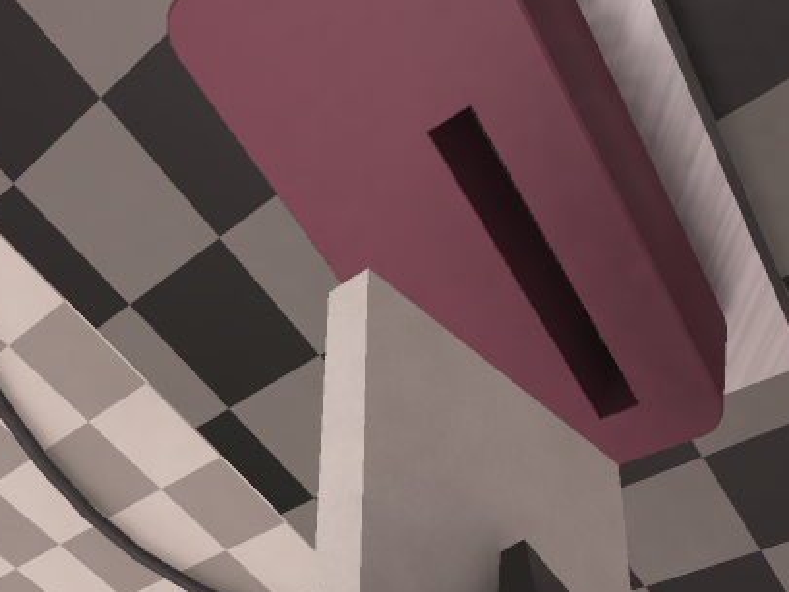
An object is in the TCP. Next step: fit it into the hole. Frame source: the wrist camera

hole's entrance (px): (542, 280)
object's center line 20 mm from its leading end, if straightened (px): (462, 484)
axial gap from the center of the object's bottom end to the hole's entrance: 36 mm
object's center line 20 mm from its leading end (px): (500, 522)
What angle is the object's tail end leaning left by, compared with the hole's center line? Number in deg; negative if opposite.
-18
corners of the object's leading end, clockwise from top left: (328, 291), (368, 266), (618, 463), (583, 476)
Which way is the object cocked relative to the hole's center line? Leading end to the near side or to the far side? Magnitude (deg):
near side, 17 degrees
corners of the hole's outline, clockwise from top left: (427, 132), (470, 106), (639, 404), (600, 419)
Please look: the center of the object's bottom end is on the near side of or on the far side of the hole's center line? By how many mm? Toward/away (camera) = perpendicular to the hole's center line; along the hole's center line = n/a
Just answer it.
near side, 2 mm
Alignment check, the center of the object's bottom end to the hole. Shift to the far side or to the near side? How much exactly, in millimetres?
far side, 2 mm
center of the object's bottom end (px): (495, 390)
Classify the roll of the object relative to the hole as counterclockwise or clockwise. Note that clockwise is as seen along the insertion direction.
counterclockwise
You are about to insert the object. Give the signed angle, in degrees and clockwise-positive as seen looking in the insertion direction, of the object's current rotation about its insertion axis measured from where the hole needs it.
-3°
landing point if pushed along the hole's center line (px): (538, 265)
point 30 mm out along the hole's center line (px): (508, 382)
